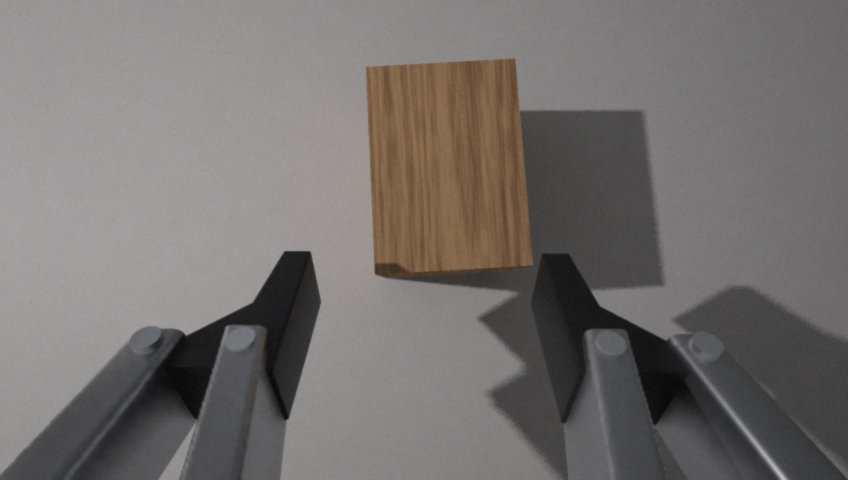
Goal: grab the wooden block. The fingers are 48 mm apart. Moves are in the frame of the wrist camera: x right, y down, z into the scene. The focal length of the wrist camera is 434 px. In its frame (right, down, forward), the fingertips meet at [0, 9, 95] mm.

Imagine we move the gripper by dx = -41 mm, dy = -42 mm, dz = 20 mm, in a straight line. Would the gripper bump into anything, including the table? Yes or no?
Yes
